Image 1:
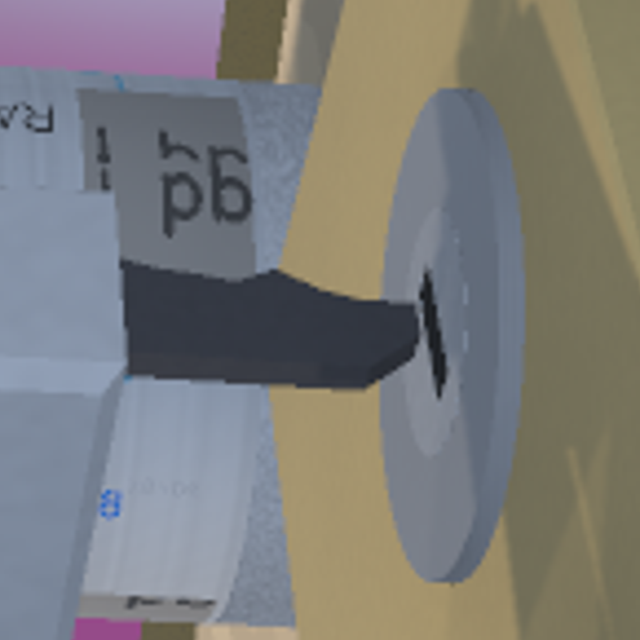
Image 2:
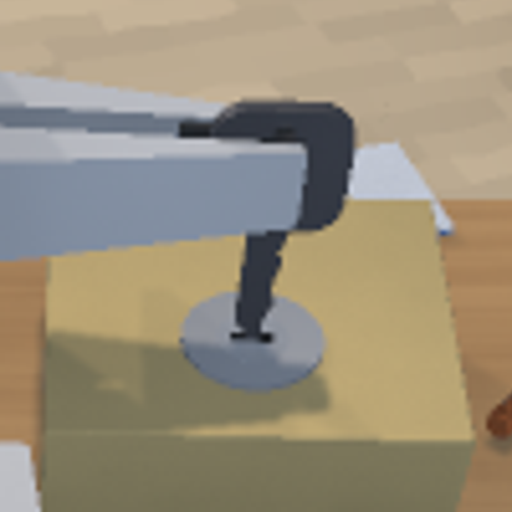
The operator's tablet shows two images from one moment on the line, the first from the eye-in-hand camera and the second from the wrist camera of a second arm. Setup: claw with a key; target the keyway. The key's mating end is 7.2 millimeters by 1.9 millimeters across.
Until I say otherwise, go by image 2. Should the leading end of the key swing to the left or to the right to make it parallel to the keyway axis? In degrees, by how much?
0°
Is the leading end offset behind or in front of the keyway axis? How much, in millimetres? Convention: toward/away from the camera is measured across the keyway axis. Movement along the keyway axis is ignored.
0 mm
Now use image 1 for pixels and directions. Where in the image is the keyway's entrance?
[433, 332]
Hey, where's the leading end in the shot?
[415, 330]
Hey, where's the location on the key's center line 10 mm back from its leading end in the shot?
[228, 318]
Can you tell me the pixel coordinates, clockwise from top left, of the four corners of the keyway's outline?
[428, 261], [449, 373], [438, 405], [419, 293]
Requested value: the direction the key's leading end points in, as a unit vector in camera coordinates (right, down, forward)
[1.00, 0.07, 0.05]
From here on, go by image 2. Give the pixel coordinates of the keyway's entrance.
[252, 337]
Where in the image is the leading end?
[252, 333]
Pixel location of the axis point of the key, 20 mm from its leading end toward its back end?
[266, 243]
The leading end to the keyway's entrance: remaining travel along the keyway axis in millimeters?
1 mm
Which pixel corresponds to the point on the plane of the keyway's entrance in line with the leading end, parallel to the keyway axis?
[252, 337]
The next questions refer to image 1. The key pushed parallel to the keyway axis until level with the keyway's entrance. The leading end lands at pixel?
[434, 331]
